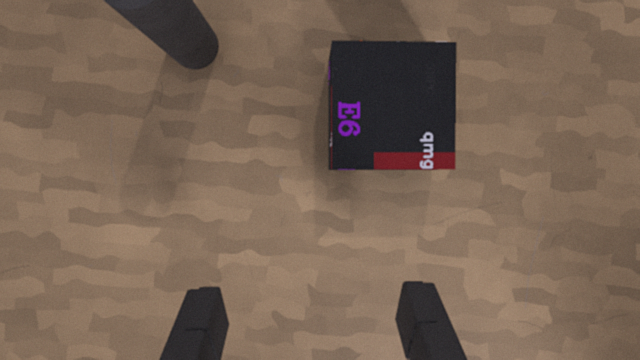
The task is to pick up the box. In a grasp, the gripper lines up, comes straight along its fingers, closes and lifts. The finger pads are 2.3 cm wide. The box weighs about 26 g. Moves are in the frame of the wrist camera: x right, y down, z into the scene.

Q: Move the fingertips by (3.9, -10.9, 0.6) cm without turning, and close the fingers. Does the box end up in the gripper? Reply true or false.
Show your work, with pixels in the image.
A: Open fingertips: (317, 54) and (481, 53)
Their height above the table: 3.9 cm
Way in: clear.
Between the pads: nothing. They close 0.6 cm short of it.
Answer: false
